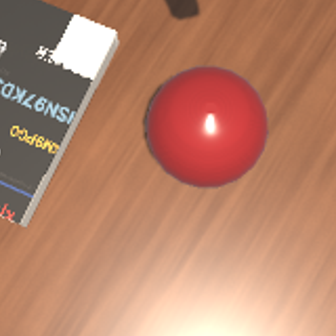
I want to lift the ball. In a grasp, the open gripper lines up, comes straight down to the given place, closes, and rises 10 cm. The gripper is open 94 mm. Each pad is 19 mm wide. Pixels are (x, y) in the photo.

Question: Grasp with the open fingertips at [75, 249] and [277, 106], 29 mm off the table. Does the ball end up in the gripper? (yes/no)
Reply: yes
